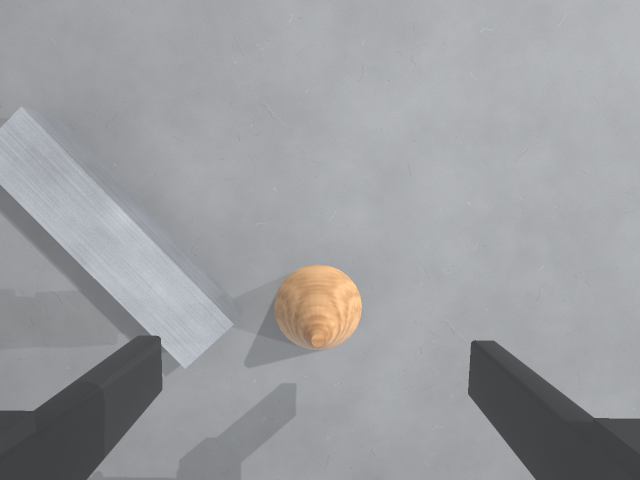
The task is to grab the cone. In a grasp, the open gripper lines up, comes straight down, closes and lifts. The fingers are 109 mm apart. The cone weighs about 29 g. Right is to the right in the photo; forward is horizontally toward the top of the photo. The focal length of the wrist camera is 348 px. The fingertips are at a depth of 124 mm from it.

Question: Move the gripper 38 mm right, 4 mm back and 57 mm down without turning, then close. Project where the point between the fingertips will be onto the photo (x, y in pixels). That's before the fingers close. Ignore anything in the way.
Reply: (389, 323)

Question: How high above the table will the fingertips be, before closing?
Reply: 40 mm

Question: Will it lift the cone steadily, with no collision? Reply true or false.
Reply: true

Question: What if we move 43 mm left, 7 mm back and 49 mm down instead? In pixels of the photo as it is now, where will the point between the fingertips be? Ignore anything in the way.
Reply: (230, 333)

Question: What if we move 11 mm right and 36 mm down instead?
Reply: (341, 329)

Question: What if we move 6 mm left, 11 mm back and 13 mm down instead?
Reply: (300, 377)

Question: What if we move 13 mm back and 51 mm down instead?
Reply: (316, 344)
